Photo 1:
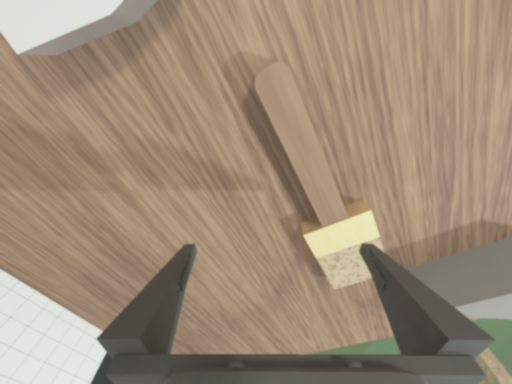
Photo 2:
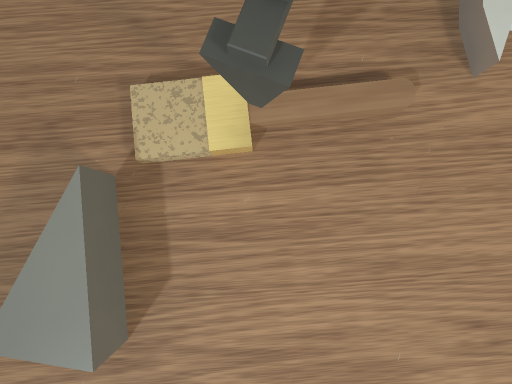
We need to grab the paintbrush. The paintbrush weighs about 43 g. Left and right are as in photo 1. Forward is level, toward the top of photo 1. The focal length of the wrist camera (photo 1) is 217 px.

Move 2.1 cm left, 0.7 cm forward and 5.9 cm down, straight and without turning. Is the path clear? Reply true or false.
false
